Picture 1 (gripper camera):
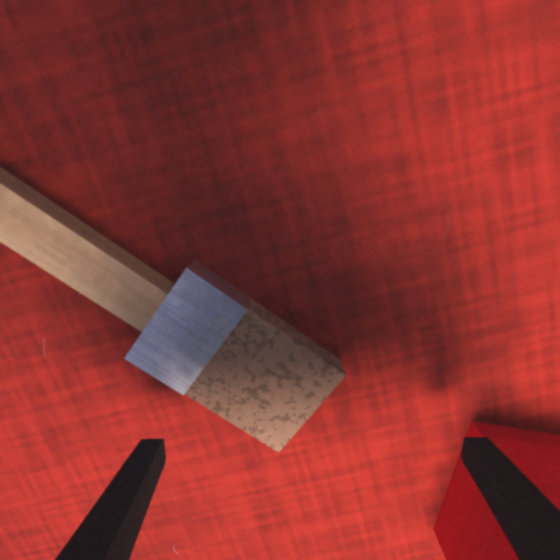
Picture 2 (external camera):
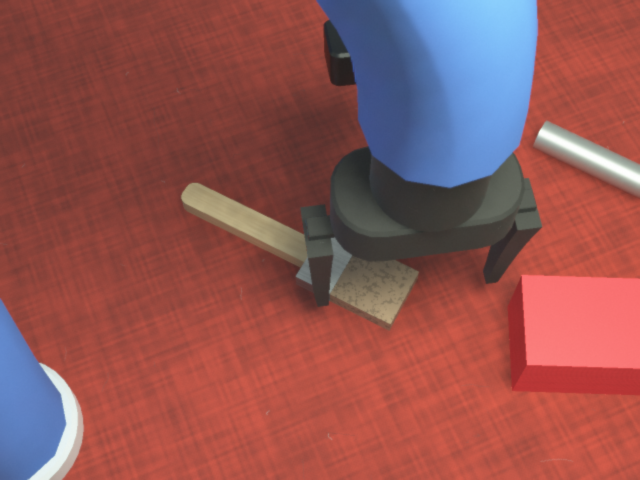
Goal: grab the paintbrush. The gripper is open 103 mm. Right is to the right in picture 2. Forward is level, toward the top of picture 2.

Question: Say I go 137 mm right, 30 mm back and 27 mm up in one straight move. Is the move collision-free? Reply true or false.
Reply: false
